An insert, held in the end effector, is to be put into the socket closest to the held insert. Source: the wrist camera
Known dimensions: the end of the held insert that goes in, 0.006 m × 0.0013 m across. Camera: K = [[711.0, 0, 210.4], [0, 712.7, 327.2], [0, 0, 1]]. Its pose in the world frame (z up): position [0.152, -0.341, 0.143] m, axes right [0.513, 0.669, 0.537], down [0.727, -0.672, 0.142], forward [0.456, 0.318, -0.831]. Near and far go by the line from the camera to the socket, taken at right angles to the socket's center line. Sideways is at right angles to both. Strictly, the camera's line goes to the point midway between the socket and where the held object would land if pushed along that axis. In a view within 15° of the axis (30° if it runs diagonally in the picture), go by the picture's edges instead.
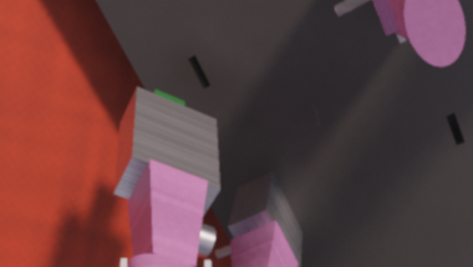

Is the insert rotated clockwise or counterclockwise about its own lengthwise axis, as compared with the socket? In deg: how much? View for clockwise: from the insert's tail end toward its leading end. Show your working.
Across its leading end, its midline runs from (153, 91) to (183, 104)
Matched to the socket, that would run from (159, 85) to (177, 110)
So it's rolled about 34° counterclockwise
Final answer: counterclockwise, 34 deg
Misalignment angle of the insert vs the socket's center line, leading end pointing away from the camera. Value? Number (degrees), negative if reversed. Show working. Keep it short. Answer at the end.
Leading end at (168, 97)
30 mm back along its center line: (166, 208)
If it were straight, that would be at (132, 155)
The difference has a component of 30.9 px farther from the camera
At about 6.07 px/mm, that's 30.9 / 6.07 = 5.1 mm
Its tail end leans asin(5.1 / 30) = 10° that way, so its leading end points closer to the camera
Final answer: -10
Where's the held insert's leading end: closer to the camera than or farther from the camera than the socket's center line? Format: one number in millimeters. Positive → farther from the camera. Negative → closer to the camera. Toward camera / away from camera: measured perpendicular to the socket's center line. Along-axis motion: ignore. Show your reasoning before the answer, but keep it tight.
Leading end at (168, 97), socket at (199, 72)
Gap along the axis ≈ 10.3 mm
Pushed straight in, it lands at (178, 82)
Its miss has a component of 20.7 px farther from the camera
Scale that way ≈ 5.18 px/mm
Offset = 20.7 / 5.18 = 4.0 mm
Final answer: 4.0
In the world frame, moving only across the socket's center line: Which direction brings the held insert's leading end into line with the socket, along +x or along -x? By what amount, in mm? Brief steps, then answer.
Move right ≈ 2.4 mm, along [0.89, 0.29, 0.36]
Move farther from the camera ≈ -4.0 mm, along [0.46, -0.63, -0.62]
x: 2.4 × 0.89 + -4.0 × 0.46 = 0.3 mm
Final answer: +x, 0.3 mm
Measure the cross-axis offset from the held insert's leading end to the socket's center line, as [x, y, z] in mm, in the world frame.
[0.3, 3.2, 3.4]
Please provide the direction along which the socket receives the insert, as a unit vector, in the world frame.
[0.04, 0.72, -0.70]
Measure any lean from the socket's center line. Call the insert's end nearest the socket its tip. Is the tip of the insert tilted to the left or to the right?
The tip is tilted to the left.
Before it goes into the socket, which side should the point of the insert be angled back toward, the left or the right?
It should be angled back toward the right.
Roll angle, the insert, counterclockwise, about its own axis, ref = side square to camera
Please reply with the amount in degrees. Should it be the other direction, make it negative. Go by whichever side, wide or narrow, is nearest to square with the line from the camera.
-23
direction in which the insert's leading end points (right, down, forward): [-0.03, -0.77, 0.63]
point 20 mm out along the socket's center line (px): (182, 102)
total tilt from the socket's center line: 19 deg
